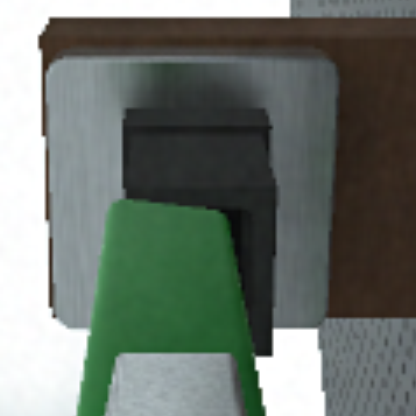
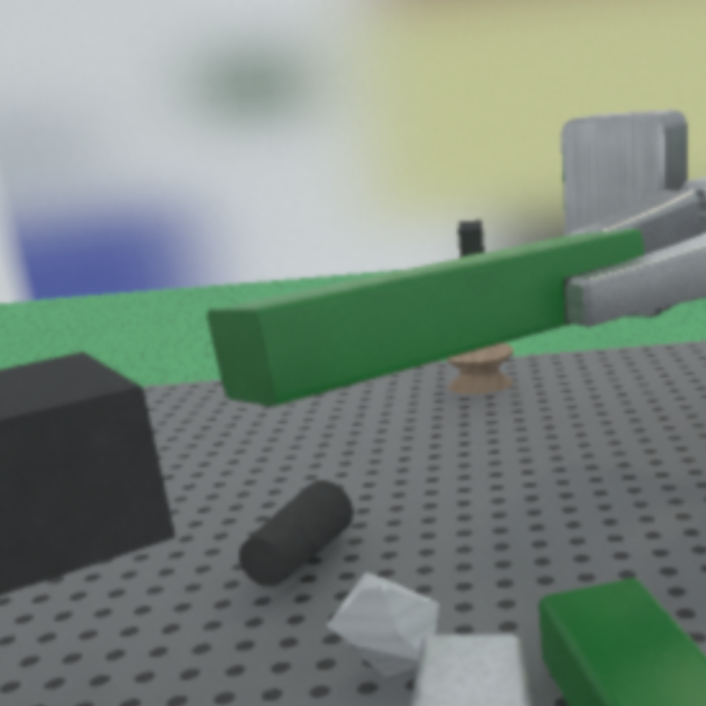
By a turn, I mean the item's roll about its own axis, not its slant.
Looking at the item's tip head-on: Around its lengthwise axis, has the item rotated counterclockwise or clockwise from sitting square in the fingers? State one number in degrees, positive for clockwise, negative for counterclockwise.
-7
